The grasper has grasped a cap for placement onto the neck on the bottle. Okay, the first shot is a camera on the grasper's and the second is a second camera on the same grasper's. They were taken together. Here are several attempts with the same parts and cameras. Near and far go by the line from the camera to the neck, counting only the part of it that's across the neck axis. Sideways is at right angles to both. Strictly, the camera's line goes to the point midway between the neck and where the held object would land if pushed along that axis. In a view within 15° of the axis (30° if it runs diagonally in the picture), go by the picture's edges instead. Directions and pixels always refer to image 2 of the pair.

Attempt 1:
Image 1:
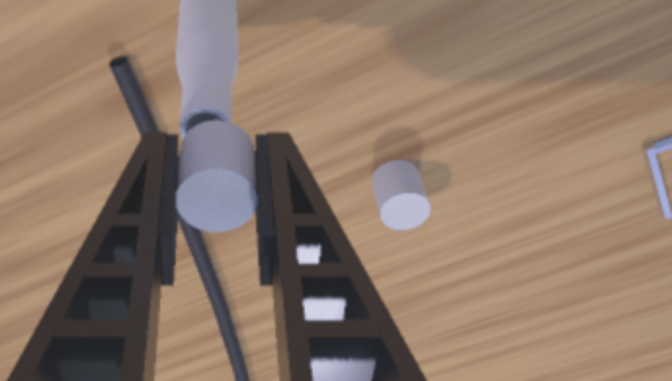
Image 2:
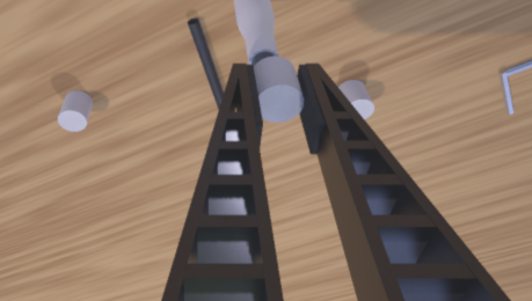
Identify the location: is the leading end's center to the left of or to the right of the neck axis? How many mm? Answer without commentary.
1.9 mm right
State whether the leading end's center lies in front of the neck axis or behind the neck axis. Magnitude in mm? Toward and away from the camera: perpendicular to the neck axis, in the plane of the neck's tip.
1.7 mm behind
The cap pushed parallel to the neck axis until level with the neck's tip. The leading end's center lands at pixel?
(270, 64)
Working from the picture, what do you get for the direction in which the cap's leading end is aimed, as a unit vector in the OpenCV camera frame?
[0.01, -0.59, 0.81]
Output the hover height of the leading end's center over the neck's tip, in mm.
5.2

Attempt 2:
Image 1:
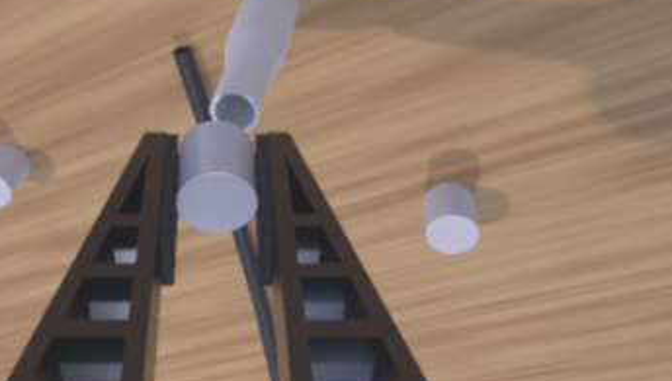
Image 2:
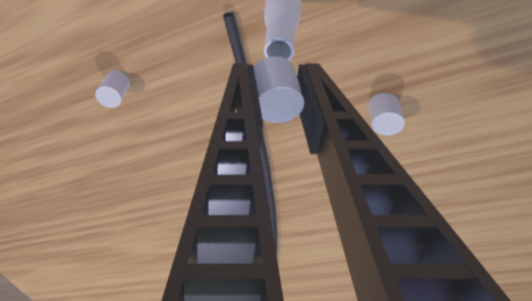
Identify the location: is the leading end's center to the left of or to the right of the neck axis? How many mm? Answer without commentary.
1.4 mm left
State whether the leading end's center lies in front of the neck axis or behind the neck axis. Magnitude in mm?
1.4 mm behind
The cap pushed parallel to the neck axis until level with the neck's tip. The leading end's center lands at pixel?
(274, 54)
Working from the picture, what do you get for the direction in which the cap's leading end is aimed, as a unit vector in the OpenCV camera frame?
[0.00, -0.61, 0.79]
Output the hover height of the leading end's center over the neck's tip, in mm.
12.0

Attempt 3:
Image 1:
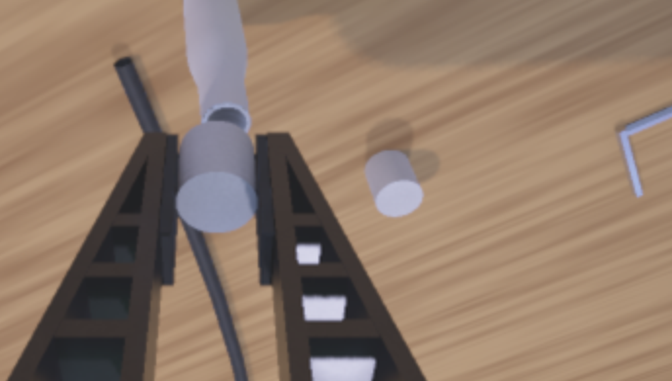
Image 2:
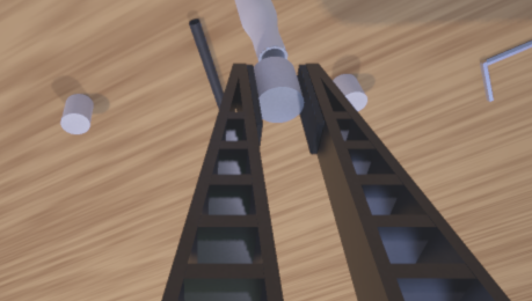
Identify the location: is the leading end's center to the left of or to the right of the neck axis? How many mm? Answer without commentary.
1.9 mm left
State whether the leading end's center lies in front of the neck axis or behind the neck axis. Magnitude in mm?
2.9 mm in front
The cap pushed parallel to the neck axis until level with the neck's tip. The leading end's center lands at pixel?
(265, 53)
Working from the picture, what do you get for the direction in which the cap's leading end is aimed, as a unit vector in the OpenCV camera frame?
[0.00, -0.61, 0.79]
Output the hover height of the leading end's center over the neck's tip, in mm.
11.5
